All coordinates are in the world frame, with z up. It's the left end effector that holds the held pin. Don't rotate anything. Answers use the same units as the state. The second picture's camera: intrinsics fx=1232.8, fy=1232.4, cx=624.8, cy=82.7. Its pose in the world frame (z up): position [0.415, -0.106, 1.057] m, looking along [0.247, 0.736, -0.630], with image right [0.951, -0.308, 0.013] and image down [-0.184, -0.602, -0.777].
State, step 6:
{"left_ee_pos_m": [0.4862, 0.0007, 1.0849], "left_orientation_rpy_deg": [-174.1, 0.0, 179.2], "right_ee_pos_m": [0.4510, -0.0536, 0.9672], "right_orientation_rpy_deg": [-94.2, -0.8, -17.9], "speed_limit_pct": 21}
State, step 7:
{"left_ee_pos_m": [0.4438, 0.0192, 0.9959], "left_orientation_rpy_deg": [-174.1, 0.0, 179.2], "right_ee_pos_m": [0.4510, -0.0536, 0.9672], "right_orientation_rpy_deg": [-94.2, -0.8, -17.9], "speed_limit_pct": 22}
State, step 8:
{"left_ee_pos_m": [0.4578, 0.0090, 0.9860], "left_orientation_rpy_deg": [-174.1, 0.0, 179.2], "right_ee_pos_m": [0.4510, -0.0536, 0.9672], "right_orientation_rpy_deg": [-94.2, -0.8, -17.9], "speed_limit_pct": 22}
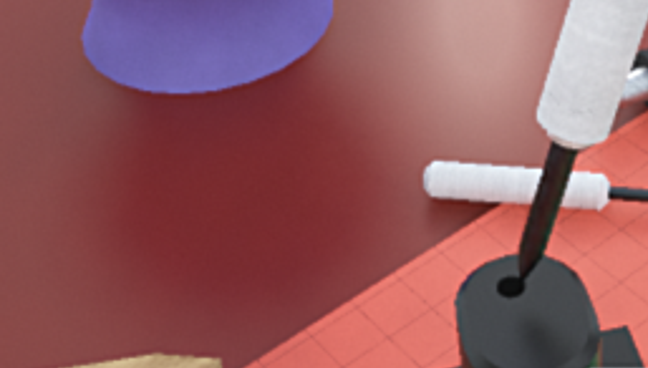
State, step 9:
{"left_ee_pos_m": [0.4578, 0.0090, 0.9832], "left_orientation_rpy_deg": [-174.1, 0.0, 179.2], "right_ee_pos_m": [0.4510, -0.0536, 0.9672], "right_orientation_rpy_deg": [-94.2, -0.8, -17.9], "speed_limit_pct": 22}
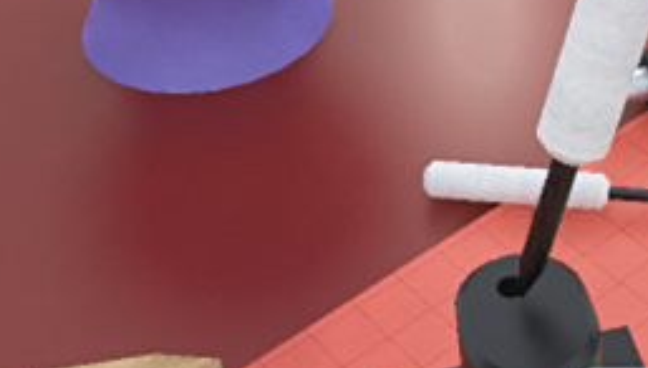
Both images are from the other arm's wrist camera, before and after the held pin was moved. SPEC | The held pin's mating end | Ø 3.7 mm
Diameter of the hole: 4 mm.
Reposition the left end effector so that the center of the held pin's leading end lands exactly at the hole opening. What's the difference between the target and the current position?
[-0.0008, 0.0027, -0.0007]
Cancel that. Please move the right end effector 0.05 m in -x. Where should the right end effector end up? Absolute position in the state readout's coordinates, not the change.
[0.4010, -0.0536, 0.9672]
